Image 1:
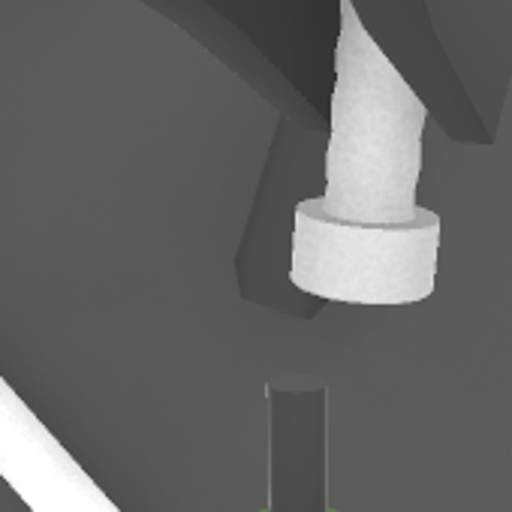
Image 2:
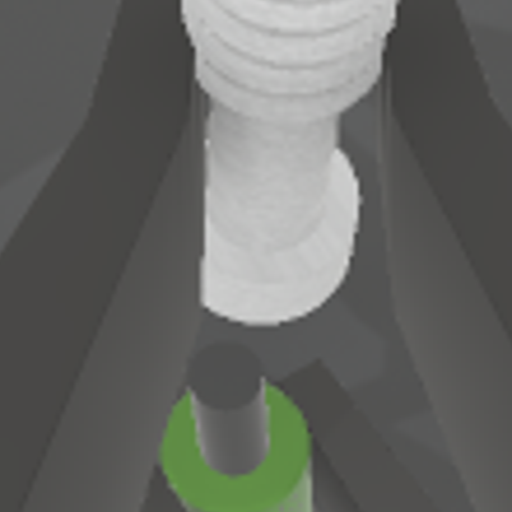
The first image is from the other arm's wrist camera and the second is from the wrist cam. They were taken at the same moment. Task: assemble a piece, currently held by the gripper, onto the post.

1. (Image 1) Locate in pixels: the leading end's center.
[361, 284]
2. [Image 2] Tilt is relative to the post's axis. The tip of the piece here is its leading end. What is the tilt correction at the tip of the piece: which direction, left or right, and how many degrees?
Right, 5°
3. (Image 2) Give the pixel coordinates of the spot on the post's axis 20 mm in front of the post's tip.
[214, 279]
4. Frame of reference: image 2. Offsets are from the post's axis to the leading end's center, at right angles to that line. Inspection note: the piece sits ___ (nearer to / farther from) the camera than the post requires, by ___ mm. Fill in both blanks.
Farther from, 8.1 mm
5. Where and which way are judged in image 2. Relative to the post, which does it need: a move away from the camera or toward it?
toward
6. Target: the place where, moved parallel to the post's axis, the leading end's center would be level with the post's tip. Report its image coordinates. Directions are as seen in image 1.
[360, 367]
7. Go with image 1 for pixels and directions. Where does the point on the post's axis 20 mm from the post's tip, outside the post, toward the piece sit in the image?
[298, 200]
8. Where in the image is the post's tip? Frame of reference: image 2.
[226, 375]
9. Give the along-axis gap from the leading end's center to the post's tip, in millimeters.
9.6 mm
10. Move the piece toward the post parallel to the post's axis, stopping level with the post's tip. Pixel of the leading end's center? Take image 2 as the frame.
[262, 288]
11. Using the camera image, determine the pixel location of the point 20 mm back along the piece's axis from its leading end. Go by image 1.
[378, 105]
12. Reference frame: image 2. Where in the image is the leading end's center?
[259, 241]
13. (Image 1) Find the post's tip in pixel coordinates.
[297, 383]
